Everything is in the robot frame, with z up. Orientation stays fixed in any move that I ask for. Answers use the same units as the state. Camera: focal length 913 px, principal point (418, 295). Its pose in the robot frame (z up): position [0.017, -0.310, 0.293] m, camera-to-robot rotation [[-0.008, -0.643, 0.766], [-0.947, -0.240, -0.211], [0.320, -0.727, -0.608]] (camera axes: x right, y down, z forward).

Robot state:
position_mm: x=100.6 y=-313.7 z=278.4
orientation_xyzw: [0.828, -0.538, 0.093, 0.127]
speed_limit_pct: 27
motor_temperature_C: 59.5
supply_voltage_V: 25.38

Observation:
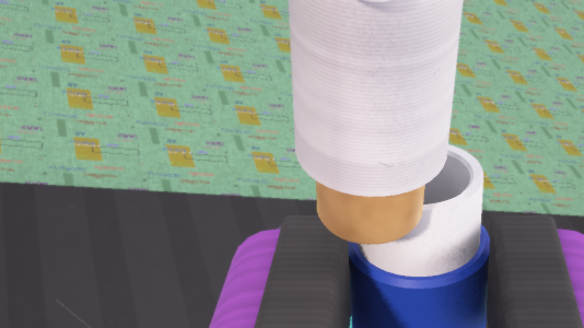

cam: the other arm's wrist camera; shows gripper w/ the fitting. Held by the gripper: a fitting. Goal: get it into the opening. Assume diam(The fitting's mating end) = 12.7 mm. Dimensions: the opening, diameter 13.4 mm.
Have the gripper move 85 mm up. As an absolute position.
x=100.6 y=-313.7 z=363.4
